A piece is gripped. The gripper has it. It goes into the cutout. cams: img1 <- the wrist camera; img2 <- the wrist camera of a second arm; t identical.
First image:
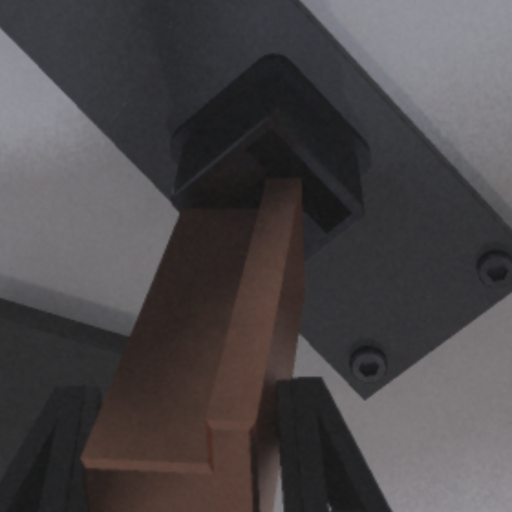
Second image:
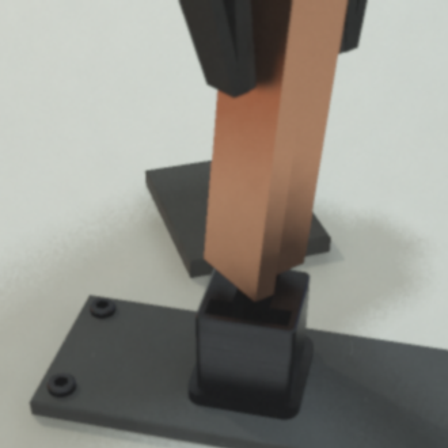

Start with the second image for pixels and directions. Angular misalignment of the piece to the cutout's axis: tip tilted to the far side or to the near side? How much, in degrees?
1° to the near side

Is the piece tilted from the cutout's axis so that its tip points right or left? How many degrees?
4° left

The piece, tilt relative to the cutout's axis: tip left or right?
Left

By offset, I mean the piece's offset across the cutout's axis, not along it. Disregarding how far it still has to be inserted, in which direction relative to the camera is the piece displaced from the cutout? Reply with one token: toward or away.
away

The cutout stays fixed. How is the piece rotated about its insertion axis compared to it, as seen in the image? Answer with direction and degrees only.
clockwise 40 degrees

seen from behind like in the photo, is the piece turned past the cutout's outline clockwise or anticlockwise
clockwise
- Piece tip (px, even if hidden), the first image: [243, 232]
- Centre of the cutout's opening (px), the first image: [267, 207]
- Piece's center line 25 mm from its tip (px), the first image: [220, 316]
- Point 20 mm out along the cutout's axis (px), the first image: [263, 272]
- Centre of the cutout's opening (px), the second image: [254, 293]
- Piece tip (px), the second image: [261, 269]
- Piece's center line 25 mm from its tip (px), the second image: [274, 163]
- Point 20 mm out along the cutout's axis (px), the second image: [256, 213]
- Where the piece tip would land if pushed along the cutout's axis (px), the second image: [260, 282]
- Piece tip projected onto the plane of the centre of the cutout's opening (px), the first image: [244, 222]

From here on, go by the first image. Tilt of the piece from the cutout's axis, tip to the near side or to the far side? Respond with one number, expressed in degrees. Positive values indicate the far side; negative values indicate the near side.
1
